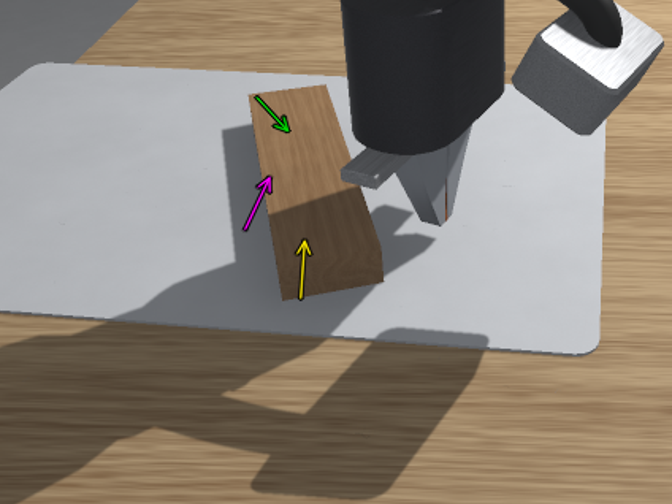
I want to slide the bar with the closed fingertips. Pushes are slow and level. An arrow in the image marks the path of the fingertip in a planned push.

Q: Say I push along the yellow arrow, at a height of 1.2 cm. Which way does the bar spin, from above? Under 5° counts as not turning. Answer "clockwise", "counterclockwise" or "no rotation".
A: no rotation
